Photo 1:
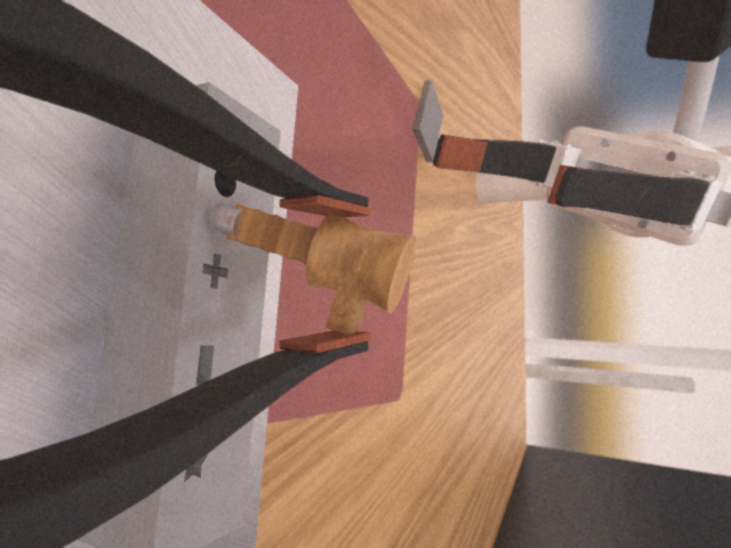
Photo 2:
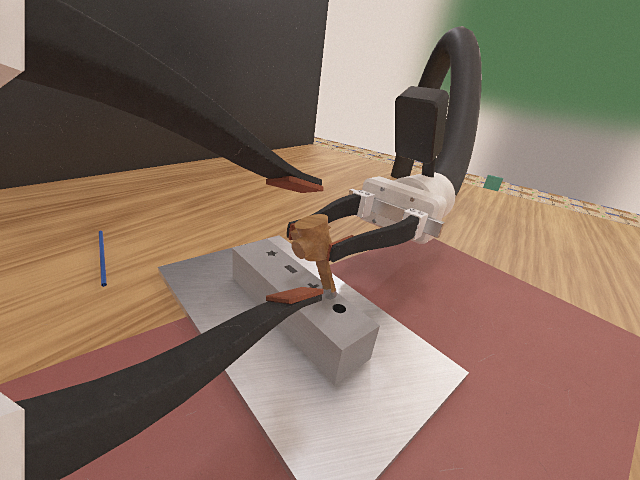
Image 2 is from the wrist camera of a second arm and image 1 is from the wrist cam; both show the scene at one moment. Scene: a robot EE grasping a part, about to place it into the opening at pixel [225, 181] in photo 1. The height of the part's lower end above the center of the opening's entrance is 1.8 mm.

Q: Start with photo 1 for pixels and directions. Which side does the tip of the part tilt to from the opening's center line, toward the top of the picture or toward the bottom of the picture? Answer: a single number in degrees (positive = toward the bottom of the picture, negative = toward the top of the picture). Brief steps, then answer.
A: Tip at [217, 216]
50 mm back along its center line: [359, 260]
If it were straight, that would be at [353, 207]
The difference has a component of 56.3 px toward the bottom of the picture
At about 3.46 px/mm, that's 56.3 / 3.46 = 16.3 mm
Its rear end leans asin(16.3 / 50) = 19° that way, so its tip points toward the top of the picture
Answer: -19

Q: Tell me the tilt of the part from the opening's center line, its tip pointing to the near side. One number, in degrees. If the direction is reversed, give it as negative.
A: 8

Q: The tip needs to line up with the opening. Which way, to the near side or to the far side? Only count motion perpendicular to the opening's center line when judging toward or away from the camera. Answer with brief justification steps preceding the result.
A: Photo 1: tip at [217, 216], opening at [225, 181]
Photo 2: tip at [331, 295], opening at [339, 308]
Let g be the gap along the axis, d the offset away from photo 1's camera, and s the offset downward in photo 1
s ≈ 11.1 mm
In photo 1 it looks -4.2 mm out along the axis: 0.74 g + 0.67 d - 0.03 s = -4.2
In photo 2 it looks 8.3 mm out along the axis: 0.77 g - 0.61 d + 0.2 s = 8.3
Solving: g = 1.8 mm, d = -7.7 mm
Answer: far side
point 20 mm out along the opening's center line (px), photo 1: [273, 176]
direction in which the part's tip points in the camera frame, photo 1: [-0.92, -0.30, 0.25]
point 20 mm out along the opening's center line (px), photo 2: [343, 286]
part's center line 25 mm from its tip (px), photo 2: [323, 268]
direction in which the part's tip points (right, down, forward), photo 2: [0.23, 0.88, 0.41]
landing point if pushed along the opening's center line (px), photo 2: [330, 297]
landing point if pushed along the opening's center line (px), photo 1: [213, 216]

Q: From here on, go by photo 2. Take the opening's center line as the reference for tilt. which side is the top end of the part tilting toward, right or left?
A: left

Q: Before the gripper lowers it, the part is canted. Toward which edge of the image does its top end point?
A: Left
